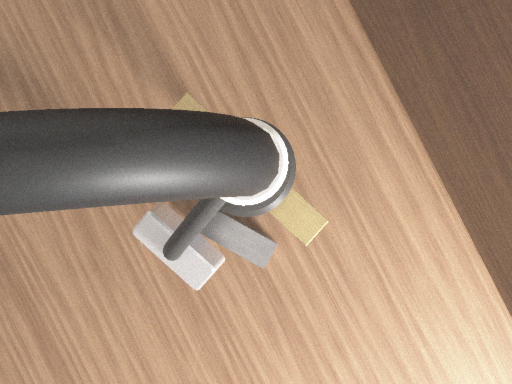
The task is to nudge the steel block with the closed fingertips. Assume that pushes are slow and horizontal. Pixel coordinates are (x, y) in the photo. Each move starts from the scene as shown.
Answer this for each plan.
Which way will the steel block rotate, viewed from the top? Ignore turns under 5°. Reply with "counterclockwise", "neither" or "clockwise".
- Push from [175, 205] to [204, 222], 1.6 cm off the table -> neither
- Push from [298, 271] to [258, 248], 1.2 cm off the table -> neither
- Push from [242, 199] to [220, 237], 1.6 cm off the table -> counterclockwise
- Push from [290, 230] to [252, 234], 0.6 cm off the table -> clockwise
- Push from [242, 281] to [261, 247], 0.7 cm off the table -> counterclockwise
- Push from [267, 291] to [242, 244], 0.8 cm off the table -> counterclockwise
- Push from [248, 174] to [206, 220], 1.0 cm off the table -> counterclockwise
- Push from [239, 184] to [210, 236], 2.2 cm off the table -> counterclockwise
